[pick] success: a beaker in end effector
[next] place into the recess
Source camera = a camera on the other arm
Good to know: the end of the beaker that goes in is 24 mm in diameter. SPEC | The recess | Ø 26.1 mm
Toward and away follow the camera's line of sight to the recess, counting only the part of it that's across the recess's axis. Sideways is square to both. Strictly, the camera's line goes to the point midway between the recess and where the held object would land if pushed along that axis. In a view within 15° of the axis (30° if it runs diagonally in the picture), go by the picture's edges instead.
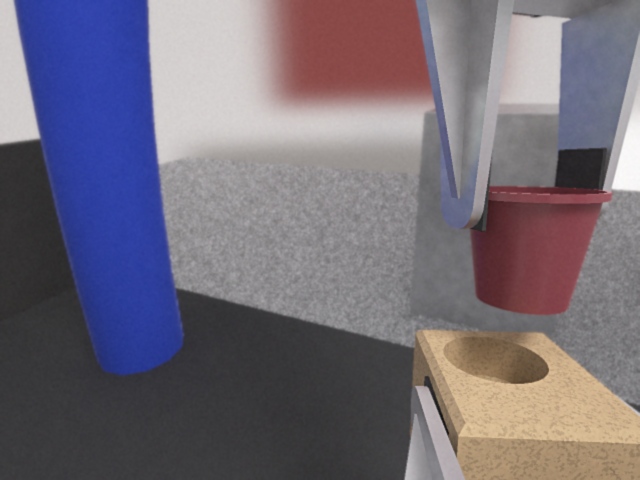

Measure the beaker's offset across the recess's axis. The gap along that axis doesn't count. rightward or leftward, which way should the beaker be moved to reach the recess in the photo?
leftward

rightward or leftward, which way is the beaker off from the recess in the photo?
rightward

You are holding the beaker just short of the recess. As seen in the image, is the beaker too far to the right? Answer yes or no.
Yes

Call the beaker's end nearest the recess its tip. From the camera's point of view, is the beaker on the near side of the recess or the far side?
The far side.

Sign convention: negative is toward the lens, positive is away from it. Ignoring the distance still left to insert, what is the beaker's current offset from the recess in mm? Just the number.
13

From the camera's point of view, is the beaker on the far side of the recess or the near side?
The far side
